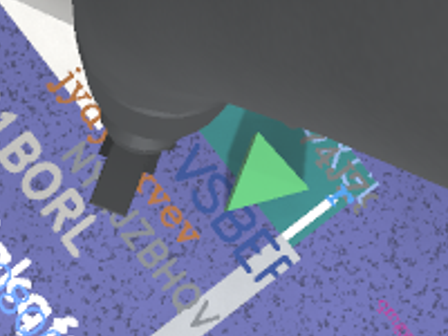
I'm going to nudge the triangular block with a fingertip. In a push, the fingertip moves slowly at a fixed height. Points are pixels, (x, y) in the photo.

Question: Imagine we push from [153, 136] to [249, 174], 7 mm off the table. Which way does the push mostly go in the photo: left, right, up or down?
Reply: right

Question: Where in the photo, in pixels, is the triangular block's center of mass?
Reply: [262, 178]

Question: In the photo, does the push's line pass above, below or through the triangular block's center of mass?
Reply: Through it

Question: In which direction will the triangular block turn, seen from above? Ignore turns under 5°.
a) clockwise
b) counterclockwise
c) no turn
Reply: c
